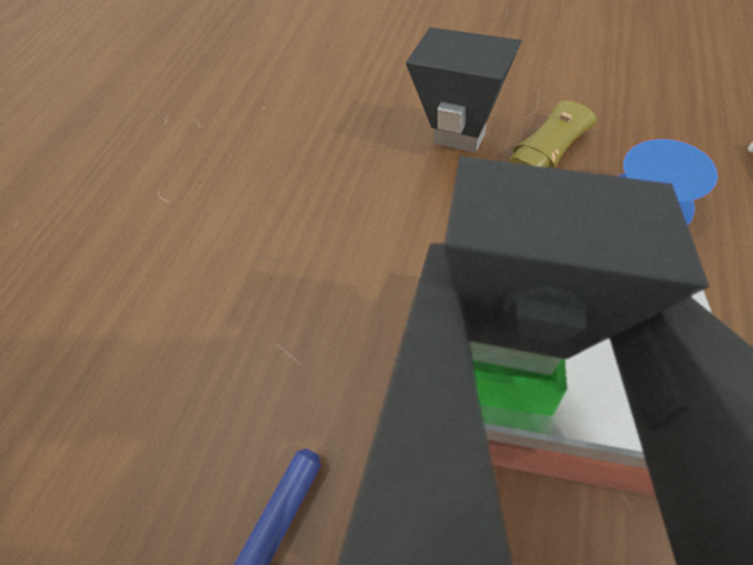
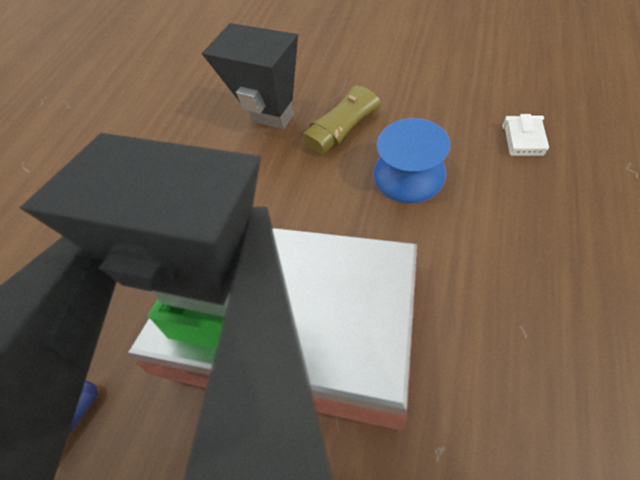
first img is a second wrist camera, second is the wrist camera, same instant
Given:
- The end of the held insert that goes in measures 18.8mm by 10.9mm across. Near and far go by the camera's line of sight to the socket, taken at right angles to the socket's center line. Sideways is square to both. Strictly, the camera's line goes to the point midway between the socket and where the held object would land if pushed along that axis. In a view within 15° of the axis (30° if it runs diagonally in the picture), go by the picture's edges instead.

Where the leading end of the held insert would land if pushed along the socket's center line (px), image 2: (206, 295)
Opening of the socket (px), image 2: (206, 296)
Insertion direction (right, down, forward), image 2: [0.08, 0.67, 0.74]
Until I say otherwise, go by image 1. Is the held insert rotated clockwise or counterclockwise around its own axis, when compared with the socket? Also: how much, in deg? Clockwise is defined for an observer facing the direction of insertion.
0.0°
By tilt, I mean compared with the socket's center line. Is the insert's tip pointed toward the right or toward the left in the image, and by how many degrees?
Toward the left, 5.4°
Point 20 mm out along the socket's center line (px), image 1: (519, 289)
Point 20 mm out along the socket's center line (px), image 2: (176, 246)
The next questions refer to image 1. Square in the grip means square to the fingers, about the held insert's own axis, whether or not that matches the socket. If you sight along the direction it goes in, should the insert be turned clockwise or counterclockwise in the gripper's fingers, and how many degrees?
Counterclockwise, 12.6 degrees
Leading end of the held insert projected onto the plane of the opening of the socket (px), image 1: (504, 348)
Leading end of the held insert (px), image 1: (505, 345)
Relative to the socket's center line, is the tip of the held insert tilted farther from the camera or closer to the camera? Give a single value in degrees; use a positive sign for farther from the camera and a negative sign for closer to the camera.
0.5
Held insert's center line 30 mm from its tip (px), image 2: (165, 213)
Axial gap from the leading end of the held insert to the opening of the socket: 1.1 mm
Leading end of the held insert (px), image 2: (205, 293)
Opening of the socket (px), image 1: (504, 348)
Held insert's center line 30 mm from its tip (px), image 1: (548, 251)
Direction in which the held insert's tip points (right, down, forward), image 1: [0.00, 0.64, 0.77]
